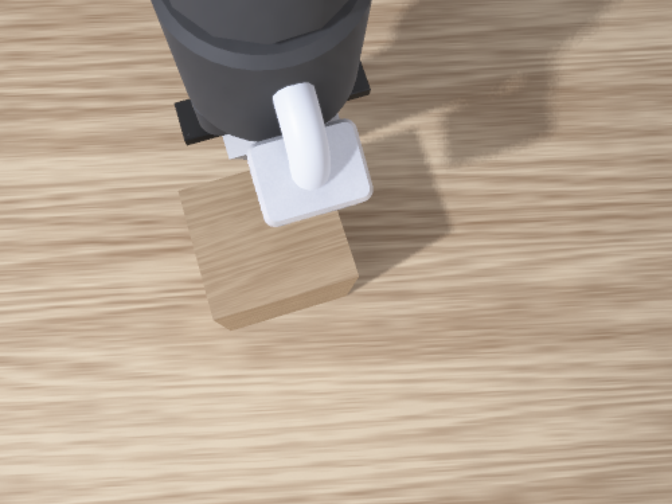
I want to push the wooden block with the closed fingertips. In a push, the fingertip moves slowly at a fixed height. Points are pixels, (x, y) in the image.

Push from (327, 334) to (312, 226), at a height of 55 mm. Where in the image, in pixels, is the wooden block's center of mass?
(270, 248)

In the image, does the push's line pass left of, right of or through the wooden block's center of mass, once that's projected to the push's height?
Right of it

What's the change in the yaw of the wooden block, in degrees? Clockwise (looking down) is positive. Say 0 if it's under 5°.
-27
